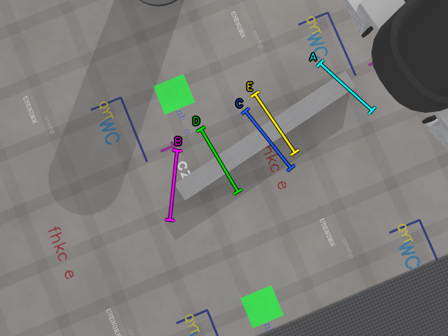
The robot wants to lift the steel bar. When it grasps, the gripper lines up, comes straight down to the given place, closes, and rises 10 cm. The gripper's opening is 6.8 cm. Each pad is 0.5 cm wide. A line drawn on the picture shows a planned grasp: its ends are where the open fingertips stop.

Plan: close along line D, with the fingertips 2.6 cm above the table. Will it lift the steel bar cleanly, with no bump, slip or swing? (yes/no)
no
